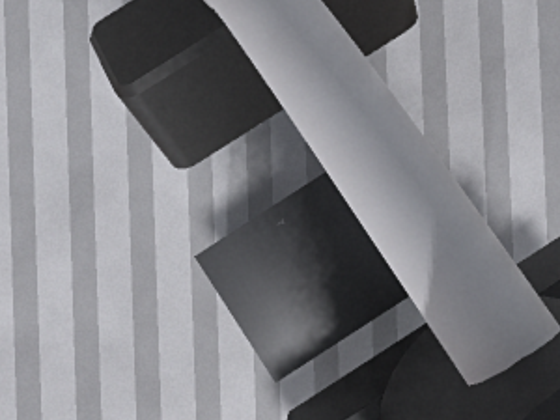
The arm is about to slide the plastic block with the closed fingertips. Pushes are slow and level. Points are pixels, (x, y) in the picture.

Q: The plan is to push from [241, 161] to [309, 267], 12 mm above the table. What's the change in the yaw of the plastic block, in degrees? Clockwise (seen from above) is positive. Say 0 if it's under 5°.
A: 0
